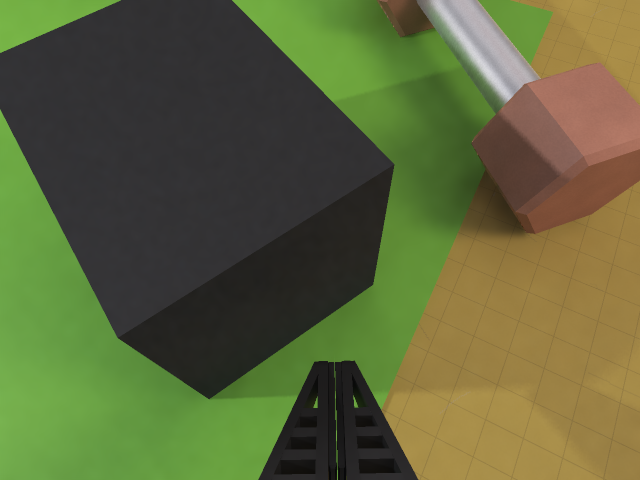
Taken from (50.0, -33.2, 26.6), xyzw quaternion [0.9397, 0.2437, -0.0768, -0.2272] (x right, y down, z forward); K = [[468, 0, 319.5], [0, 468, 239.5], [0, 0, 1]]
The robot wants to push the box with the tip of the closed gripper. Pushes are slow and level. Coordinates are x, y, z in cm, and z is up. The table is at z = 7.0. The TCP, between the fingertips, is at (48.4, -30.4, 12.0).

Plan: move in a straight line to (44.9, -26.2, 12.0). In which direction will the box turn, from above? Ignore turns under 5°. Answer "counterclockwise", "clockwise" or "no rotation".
counterclockwise

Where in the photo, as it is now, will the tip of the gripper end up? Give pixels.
(305, 216)

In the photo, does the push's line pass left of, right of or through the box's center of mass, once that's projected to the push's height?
Right of it

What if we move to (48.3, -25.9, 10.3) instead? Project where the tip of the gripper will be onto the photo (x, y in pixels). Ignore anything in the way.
(389, 270)

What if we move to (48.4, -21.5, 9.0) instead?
(433, 203)

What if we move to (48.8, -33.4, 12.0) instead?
(297, 468)

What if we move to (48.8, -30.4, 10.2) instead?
(345, 386)

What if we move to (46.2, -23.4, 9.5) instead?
(369, 209)

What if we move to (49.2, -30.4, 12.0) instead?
(357, 381)

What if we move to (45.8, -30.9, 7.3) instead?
(273, 373)
